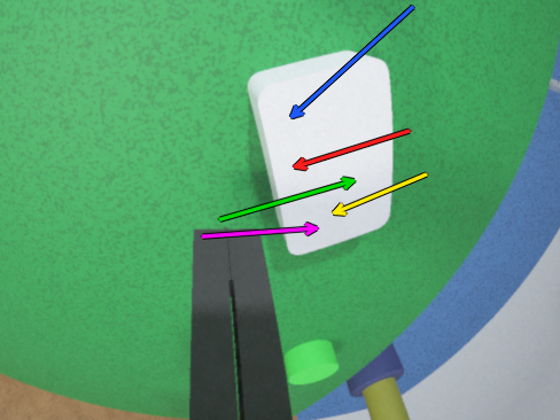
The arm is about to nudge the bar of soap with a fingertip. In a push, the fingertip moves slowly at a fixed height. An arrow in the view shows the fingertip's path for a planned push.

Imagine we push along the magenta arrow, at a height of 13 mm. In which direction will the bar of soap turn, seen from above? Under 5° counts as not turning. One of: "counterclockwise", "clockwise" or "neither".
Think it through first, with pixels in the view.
The push goes from (203, 236) to (316, 228).
In the view, it goes mostly right.
The center of mass is at (327, 157).
The push's line passes below the center of mass.
Pushing right, below the center of mass, turns it counterclockwise.
Answer: counterclockwise
